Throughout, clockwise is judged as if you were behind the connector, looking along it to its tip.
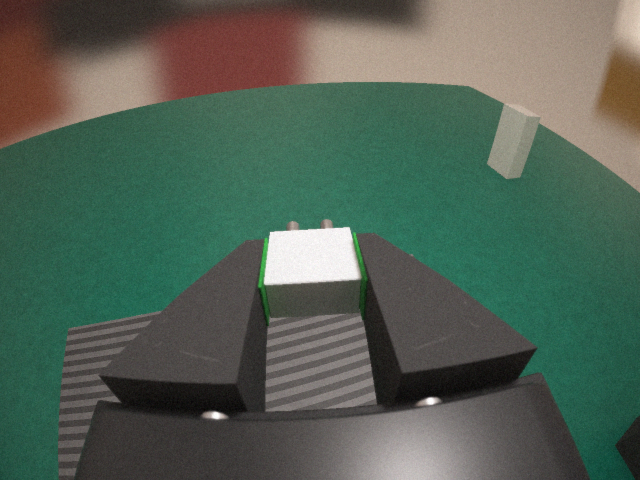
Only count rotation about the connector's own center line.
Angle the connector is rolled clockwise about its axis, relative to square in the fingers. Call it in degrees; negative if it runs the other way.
0

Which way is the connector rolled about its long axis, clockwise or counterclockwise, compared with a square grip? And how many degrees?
0°
